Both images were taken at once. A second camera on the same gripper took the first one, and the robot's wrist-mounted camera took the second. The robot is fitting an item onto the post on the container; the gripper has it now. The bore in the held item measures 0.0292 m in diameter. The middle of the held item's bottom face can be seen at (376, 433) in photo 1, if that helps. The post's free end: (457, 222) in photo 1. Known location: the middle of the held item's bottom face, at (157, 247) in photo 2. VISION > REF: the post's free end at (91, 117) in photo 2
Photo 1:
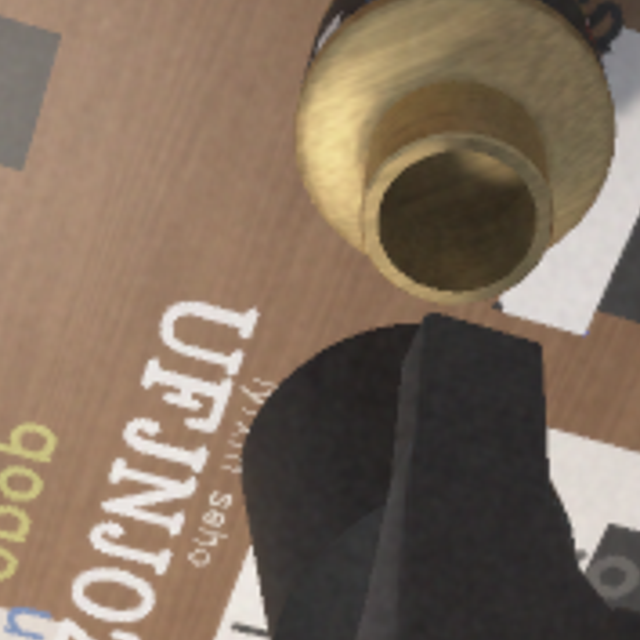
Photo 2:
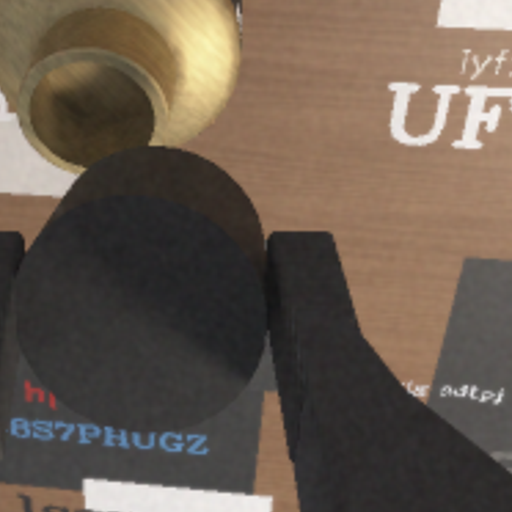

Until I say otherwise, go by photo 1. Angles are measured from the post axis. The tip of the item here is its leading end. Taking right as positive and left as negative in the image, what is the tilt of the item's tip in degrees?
-19°
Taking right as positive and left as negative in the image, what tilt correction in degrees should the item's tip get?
19°
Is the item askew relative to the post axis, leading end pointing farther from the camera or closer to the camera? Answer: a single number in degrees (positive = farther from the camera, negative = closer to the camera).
-4
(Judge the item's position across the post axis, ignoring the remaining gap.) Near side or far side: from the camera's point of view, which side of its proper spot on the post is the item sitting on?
Far side
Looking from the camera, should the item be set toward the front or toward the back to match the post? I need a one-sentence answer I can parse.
It should be set toward the front.
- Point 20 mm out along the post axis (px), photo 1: (458, 317)
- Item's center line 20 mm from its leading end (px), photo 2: (139, 310)
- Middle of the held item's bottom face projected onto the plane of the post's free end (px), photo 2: (171, 147)
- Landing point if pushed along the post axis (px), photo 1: (387, 294)
